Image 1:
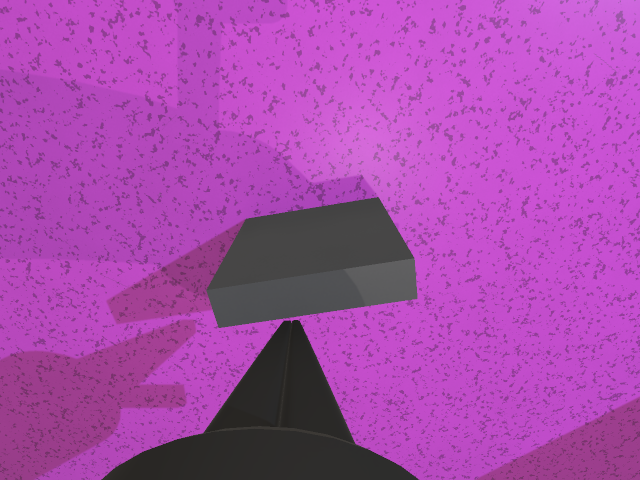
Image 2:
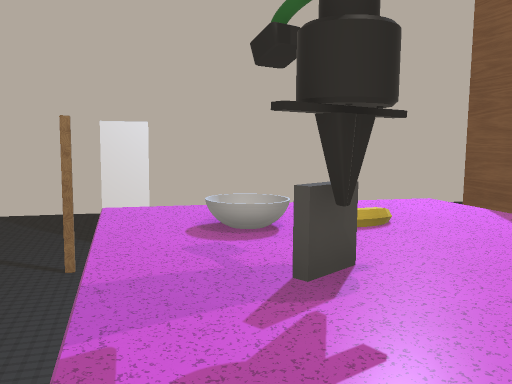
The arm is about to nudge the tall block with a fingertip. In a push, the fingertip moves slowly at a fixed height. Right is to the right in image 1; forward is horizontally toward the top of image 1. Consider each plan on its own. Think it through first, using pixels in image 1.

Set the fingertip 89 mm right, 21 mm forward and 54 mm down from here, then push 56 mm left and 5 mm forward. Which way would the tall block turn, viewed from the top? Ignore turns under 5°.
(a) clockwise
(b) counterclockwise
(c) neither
Center of mass: (313, 250)
Path: (469, 232) to (362, 222)
Looking along the push, its line passes 3 mm right of the center of mass.
That leaves almost no lever to turn it.
Answer: c

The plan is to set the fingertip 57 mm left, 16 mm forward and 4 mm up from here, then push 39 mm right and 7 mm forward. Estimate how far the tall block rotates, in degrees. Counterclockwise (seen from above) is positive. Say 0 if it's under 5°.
Center of mass: (313, 250)
Path: (137, 299) to (242, 283)
Looking along the push, its line passes 3 mm left of the center of mass.
That leaves almost no lever to turn it.
Answer: 0

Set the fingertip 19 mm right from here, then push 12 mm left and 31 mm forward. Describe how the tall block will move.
Center of mass: (313, 250)
Path: (339, 328) to (308, 259)
The push is 58 mm up, and the edge of the base is 8 mm past the center of mass.
Tipping takes table friction over about 0.1, and most tables have more.
Answer: It starts to tip over.

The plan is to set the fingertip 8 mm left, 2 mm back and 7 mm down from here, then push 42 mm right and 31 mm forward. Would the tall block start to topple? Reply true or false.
Center of mass: (313, 250)
Path: (275, 322) to (379, 254)
The push is 52 mm up, and the edge of the base is 9 mm past the center of mass.
Tipping takes table friction over about 0.2, and most tables have more.
Answer: true
